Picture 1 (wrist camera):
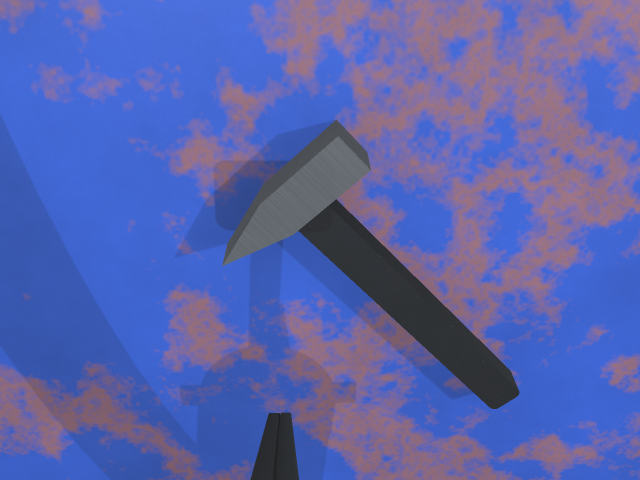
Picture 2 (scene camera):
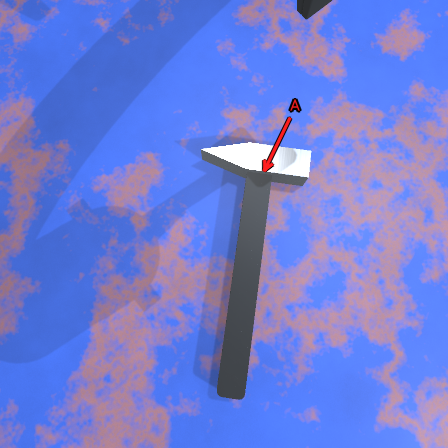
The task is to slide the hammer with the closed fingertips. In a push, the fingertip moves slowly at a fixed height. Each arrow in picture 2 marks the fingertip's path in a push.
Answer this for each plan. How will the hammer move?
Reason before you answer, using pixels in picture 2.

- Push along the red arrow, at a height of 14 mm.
Center of mass: (262, 175)
Path: (289, 118) to (264, 169)
The line of the push goes through the center of mass.
That leaves almost no lever to turn it.
Answer: It slides along with almost no turn.
